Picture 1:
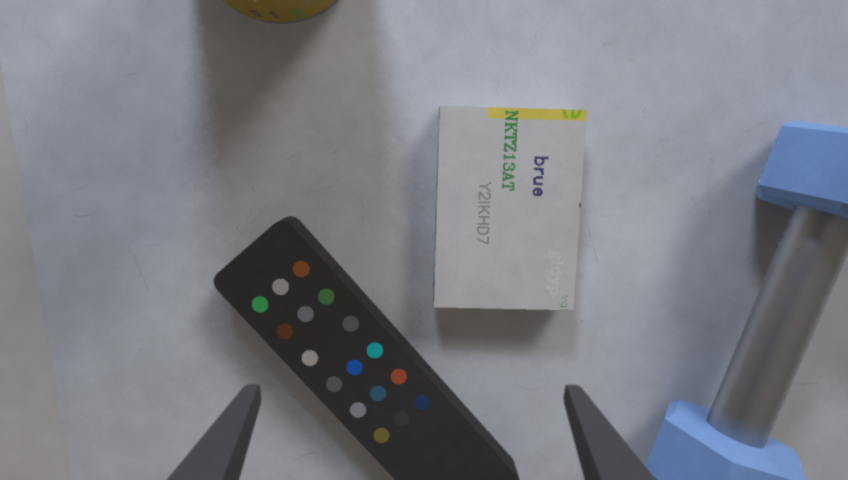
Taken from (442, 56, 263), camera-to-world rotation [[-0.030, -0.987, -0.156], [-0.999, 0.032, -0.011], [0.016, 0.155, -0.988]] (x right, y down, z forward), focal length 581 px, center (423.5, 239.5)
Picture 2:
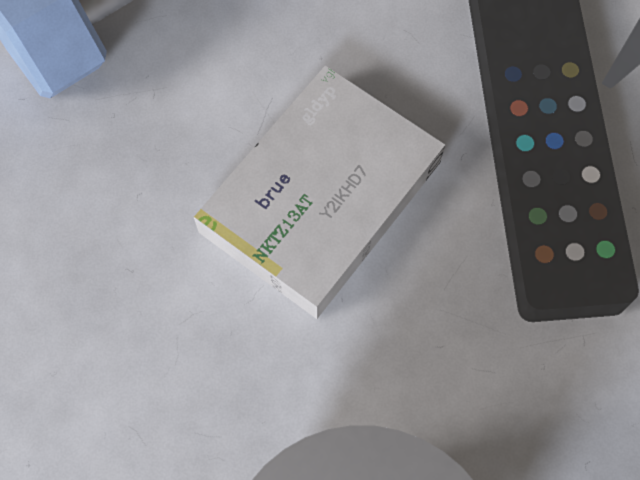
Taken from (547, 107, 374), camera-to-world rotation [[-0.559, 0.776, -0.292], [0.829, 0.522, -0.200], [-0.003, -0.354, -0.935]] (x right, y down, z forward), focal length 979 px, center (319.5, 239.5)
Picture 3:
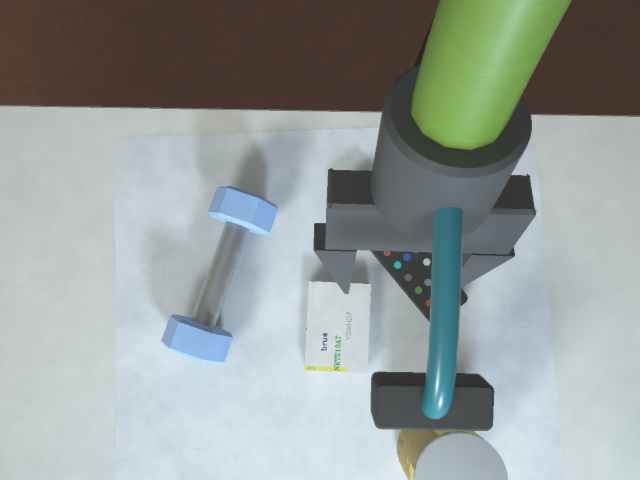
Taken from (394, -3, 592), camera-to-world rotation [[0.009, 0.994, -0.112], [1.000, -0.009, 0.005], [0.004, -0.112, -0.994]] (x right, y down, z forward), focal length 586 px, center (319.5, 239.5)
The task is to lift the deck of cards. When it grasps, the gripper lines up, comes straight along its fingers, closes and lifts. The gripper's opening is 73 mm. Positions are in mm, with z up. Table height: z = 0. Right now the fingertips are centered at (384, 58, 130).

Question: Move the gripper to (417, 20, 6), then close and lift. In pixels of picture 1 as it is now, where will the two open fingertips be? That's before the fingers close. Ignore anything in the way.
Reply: (413, 201) and (578, 202)

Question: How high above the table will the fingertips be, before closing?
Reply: 6 mm

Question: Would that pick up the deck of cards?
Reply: Yes.
